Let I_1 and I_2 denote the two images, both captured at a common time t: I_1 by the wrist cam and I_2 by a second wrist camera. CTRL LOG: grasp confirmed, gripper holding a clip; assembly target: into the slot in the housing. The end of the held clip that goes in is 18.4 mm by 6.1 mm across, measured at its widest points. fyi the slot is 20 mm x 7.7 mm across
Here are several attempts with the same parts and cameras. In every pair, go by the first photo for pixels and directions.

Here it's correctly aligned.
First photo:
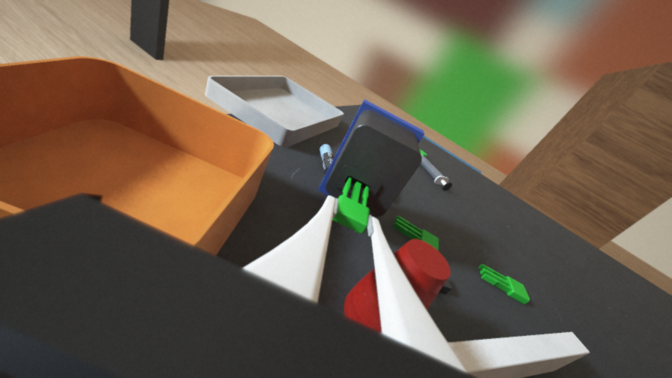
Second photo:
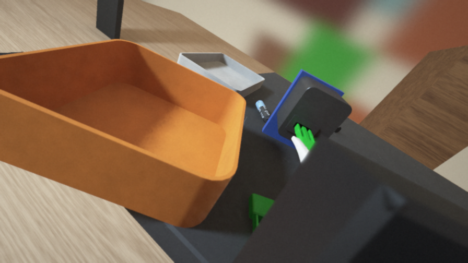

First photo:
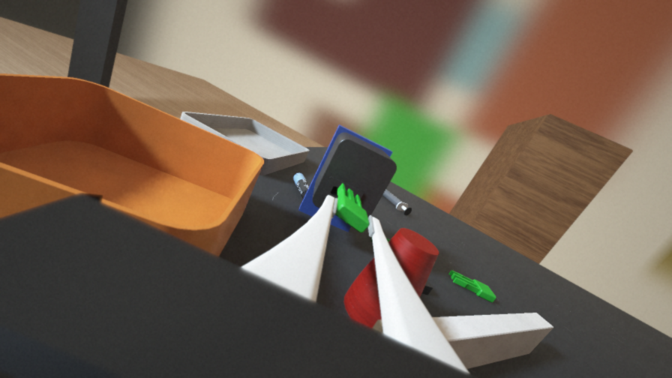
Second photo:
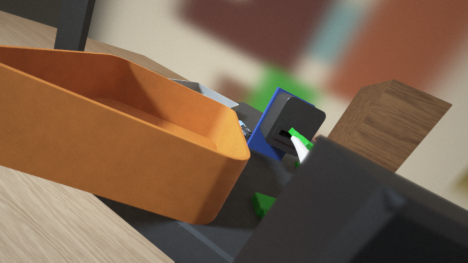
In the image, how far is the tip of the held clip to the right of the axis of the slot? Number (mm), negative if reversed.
5
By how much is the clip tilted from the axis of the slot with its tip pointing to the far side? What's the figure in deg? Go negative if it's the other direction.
0
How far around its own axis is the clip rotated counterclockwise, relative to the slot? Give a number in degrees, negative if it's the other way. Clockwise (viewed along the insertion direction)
-13
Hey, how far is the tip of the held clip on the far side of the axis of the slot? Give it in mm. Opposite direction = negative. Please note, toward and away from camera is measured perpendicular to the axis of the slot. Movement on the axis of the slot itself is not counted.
-7
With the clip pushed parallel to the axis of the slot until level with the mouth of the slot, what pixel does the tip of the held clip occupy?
[347, 185]

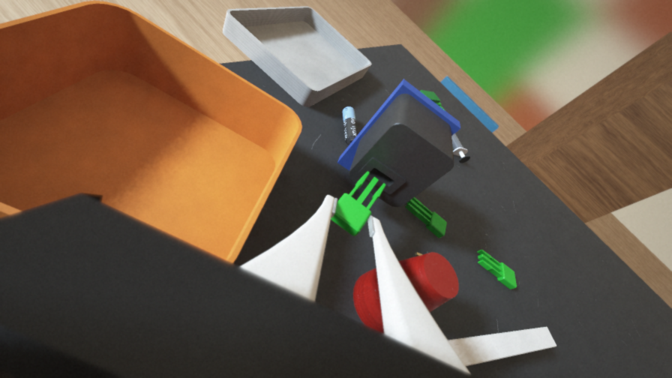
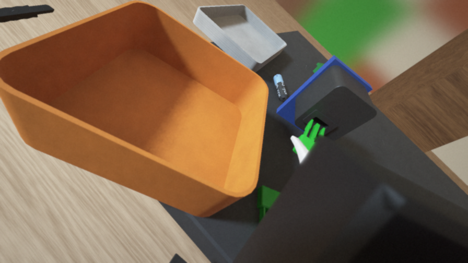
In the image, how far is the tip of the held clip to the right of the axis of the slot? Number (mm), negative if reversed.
-5
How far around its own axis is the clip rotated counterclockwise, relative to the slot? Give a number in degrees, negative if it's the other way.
9
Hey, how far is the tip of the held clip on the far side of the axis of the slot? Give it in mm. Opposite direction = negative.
-2
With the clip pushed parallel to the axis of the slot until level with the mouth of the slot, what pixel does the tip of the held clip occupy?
[376, 174]

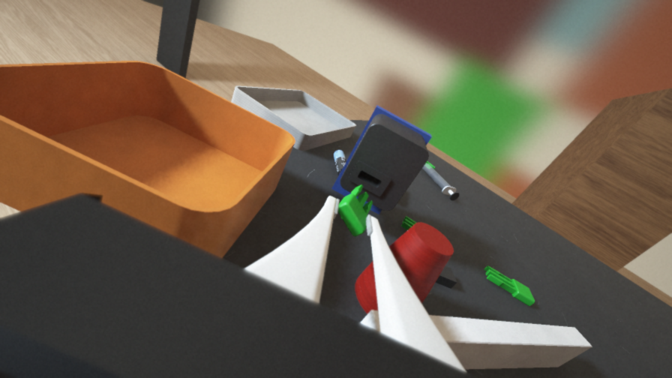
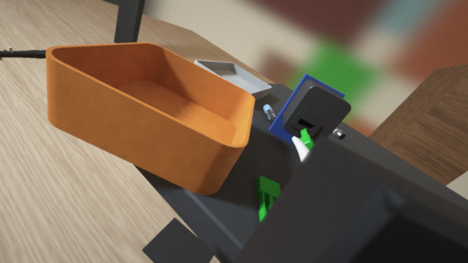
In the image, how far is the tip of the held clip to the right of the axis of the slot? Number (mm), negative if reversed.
-1
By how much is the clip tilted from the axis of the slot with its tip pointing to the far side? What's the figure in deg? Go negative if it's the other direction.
6
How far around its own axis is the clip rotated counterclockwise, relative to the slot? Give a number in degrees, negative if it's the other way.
-29
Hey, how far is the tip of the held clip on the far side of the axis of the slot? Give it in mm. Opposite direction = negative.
4
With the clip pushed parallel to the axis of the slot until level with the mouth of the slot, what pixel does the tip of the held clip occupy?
[367, 183]

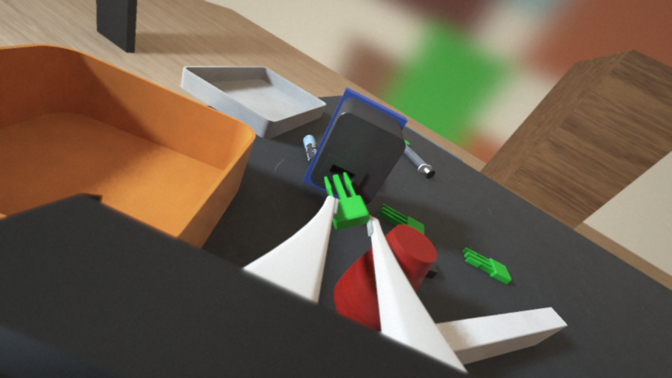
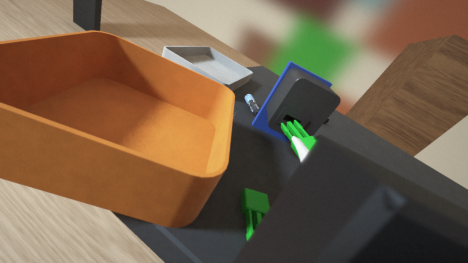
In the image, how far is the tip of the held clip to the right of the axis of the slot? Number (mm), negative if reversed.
-5
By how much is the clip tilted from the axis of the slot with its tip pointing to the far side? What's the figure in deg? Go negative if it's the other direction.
-4
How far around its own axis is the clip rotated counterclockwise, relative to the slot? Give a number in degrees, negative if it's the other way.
32
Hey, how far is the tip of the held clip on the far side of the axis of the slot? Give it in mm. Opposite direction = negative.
2
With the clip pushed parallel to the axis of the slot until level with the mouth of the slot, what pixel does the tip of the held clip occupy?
[336, 174]

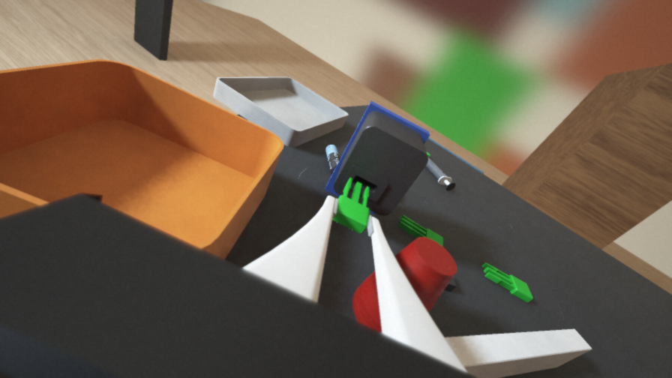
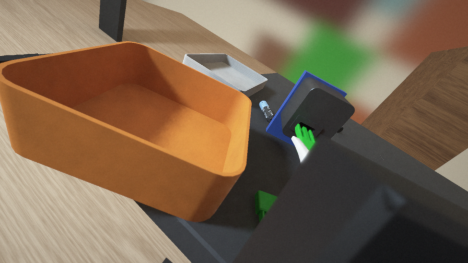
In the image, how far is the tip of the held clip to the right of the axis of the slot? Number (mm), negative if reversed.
-5
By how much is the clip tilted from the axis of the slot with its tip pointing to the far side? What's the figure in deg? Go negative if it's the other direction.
0
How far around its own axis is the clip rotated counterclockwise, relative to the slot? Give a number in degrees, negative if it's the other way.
0
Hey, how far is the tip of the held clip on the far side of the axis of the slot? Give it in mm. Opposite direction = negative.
-2
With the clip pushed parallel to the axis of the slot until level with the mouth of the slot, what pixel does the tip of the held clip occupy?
[358, 181]
